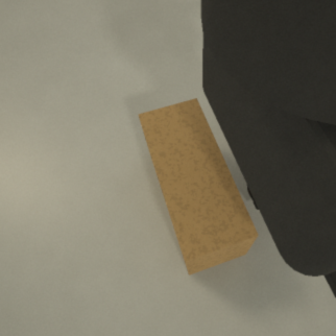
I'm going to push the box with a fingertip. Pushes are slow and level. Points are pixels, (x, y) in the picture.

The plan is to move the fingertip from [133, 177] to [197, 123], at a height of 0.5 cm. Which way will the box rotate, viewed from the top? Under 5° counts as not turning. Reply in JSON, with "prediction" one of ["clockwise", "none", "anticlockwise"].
{"prediction": "clockwise"}
